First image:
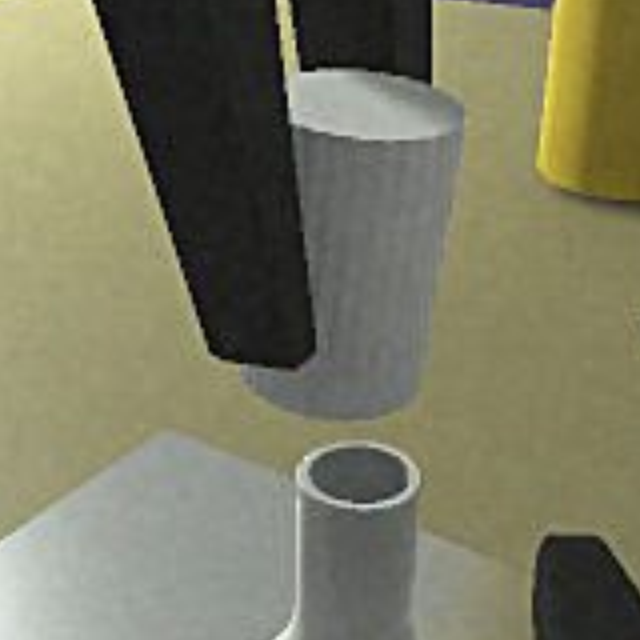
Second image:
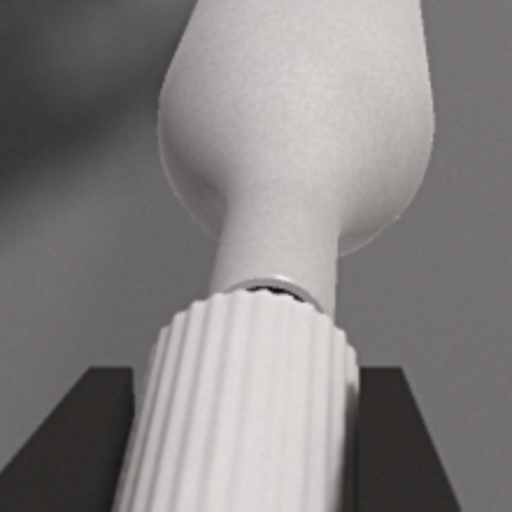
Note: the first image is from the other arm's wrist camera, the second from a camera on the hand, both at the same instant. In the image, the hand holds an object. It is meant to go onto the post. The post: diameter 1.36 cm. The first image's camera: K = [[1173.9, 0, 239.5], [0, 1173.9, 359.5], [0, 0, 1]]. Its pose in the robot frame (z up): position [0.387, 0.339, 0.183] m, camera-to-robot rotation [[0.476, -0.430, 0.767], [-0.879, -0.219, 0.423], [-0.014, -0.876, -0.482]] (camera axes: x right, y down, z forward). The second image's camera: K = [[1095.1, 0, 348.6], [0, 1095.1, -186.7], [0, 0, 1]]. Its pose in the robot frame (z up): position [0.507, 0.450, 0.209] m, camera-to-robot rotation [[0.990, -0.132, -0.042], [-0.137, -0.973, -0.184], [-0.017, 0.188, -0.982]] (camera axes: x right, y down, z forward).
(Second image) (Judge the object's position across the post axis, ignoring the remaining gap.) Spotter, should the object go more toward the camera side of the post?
No
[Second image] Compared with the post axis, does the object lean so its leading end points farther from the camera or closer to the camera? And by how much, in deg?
Closer, 5.3 degrees
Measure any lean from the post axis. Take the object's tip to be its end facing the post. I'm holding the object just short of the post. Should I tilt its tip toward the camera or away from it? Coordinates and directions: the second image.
Away from the camera.
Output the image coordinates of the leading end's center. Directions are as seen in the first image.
[329, 370]
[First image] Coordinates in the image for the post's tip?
[359, 473]
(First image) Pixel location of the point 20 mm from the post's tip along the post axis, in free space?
[366, 309]
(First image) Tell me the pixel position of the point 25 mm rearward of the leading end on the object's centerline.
[357, 148]
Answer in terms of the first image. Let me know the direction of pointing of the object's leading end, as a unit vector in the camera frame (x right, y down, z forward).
[-0.07, 0.85, 0.52]
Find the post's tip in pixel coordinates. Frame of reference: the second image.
[266, 335]
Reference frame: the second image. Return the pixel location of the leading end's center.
[253, 378]
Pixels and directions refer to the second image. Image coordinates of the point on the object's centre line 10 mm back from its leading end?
[242, 473]
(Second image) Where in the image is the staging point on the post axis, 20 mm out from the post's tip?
[244, 491]
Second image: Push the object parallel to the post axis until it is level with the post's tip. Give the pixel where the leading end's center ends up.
[265, 298]
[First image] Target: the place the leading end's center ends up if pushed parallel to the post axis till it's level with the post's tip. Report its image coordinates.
[327, 461]
